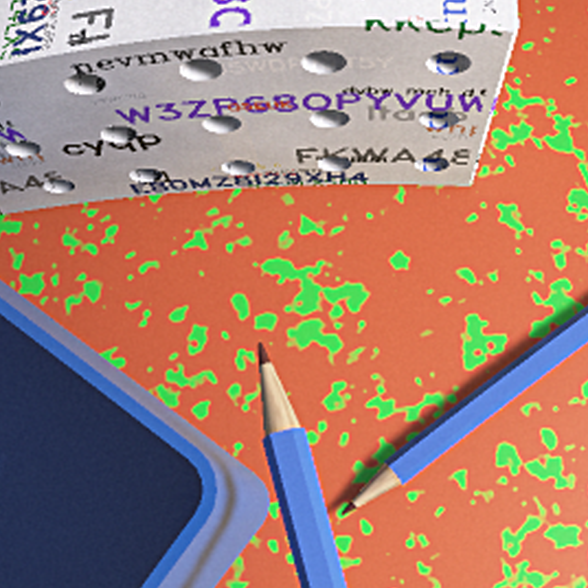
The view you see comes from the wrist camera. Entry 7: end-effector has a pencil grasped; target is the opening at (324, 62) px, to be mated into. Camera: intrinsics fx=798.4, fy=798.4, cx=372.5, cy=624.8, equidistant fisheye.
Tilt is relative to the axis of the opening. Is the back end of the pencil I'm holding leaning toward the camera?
Yes.
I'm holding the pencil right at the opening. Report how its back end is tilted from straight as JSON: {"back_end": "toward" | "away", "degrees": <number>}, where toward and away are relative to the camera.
{"back_end": "toward", "degrees": 2}
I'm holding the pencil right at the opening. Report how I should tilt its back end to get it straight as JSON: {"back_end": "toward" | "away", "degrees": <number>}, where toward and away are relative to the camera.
{"back_end": "away", "degrees": 2}
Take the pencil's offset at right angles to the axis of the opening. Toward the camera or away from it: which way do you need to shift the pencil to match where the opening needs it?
Away
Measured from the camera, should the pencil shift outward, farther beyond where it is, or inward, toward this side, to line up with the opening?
Outward
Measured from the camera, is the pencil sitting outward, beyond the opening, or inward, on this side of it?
Inward
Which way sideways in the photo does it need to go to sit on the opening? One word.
right
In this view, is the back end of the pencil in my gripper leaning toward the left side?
No
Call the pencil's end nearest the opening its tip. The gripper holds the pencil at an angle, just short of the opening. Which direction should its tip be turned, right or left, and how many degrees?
Right, 15 degrees
